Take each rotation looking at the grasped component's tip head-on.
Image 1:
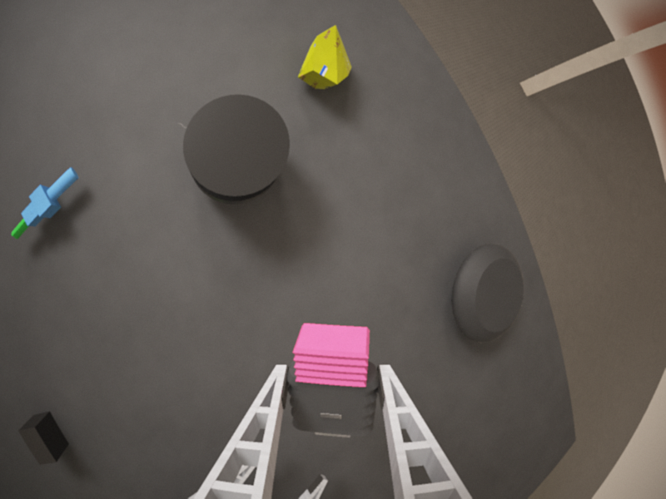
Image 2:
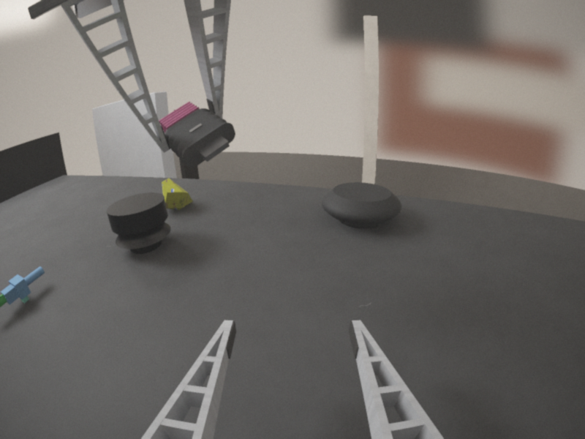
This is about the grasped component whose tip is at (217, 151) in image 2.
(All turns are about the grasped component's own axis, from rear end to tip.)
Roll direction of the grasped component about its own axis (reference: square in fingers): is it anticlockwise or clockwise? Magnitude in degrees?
7° anticlockwise

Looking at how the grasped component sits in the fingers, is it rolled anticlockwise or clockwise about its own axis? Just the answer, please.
Anticlockwise

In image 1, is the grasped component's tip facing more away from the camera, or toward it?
Away
